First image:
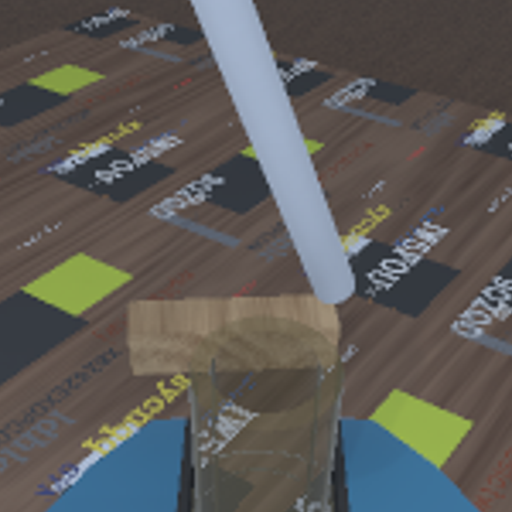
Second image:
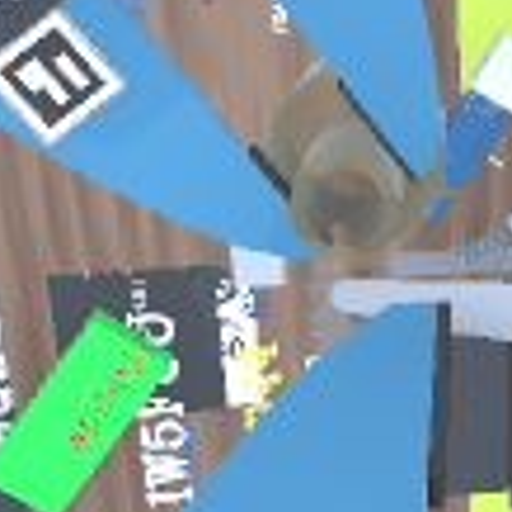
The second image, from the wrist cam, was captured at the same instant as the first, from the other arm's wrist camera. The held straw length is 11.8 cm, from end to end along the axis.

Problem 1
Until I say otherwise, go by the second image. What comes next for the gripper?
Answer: Swing the held straw's back end 8° left and 19° farther from the camera, pivoting on its tip. Move the held straw 3.2 mm left and 13.5 mm closer to the camera. Then slide it straight in.
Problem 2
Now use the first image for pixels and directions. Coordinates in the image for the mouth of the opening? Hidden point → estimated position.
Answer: (266,370)
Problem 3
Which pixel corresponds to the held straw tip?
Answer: (335,287)
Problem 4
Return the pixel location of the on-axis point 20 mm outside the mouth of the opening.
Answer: (272,233)
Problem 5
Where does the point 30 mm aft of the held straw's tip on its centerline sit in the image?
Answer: (256,88)
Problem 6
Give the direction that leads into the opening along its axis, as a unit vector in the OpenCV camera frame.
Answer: [-0.02, 0.68, 0.73]
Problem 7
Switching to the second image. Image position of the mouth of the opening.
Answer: (344,207)
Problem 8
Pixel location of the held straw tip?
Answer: (345,295)
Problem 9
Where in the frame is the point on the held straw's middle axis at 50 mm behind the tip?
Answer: (406,301)
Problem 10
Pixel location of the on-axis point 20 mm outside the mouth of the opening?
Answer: (336,239)
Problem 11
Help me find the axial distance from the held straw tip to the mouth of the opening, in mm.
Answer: 2.8 mm
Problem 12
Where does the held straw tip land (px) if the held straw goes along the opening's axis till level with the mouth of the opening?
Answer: (346,290)
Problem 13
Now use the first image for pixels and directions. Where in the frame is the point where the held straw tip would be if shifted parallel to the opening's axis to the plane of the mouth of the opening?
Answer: (333,304)
